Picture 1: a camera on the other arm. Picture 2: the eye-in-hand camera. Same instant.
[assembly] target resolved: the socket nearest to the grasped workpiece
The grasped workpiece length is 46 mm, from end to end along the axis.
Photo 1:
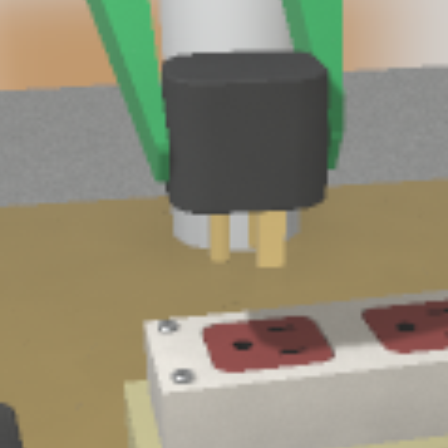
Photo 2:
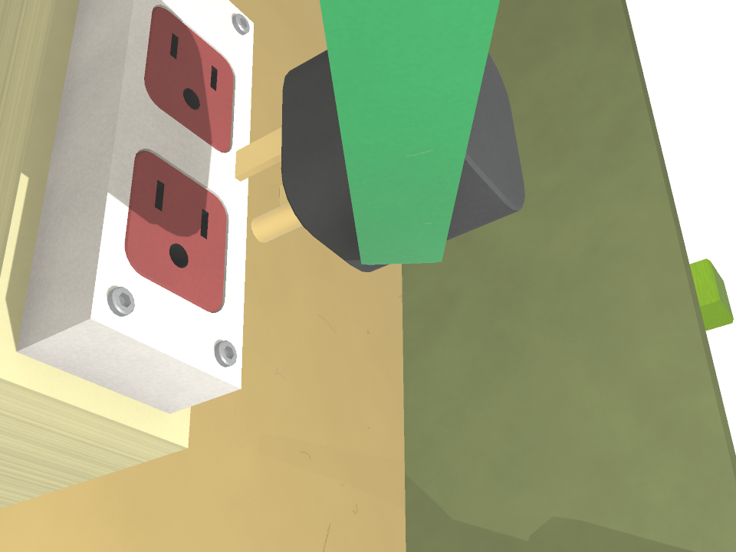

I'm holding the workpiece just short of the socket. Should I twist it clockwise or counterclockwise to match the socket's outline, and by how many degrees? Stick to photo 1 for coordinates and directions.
Counterclockwise, 2 degrees.
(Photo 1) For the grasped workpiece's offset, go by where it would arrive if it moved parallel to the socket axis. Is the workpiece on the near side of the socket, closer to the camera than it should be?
No
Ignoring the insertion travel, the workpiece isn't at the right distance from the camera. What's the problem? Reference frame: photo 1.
It's too far from the camera.
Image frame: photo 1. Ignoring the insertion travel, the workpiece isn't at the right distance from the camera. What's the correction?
Bring it closer to the camera.
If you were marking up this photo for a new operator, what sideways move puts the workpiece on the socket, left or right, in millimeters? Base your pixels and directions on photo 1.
Right, 5 mm
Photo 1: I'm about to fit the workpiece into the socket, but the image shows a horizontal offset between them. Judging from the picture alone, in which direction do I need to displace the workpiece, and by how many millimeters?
Right, 5 mm.
